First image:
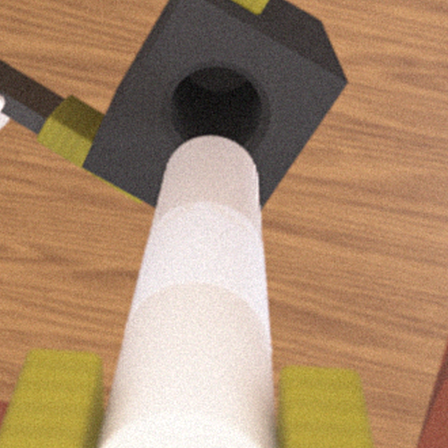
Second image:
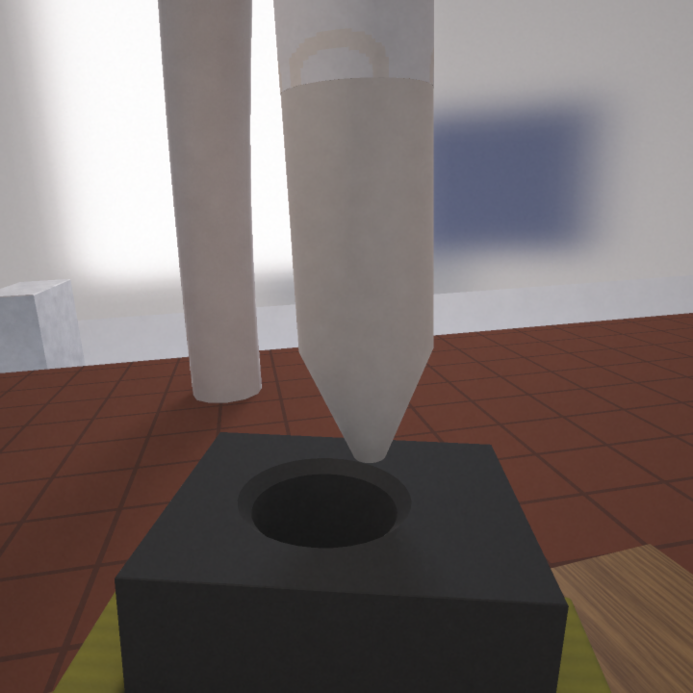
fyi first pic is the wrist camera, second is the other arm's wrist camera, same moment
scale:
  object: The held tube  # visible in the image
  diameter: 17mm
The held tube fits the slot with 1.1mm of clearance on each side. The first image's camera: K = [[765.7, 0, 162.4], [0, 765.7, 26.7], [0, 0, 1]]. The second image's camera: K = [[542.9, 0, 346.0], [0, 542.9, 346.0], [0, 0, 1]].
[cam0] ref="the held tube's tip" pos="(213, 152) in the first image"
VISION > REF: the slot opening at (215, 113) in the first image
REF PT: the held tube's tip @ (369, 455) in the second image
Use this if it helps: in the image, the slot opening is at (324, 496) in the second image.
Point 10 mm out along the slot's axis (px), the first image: (214, 132)
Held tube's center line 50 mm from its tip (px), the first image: (203, 275)
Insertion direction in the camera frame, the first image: [0.09, -0.26, 0.96]
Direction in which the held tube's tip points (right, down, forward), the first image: [0.09, -0.18, 0.98]
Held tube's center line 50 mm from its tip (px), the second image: (354, 40)
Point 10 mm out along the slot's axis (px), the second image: (326, 425)
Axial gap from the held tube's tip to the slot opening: 5 mm
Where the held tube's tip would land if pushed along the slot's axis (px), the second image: (368, 487)
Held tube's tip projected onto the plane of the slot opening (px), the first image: (214, 142)
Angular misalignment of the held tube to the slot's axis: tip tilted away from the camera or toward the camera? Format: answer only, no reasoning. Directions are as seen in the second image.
Away
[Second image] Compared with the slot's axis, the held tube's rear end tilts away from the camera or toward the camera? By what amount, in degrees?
Toward, 2°
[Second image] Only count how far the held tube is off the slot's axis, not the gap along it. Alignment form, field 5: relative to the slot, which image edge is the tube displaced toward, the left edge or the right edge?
Right edge
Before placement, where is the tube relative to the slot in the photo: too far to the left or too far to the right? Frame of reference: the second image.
It's too far to the right.
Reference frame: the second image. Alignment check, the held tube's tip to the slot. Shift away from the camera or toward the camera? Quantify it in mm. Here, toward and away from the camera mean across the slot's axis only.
Toward, 3 mm
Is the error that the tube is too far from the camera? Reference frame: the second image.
Yes
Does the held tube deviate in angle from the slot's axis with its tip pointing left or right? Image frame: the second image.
Right
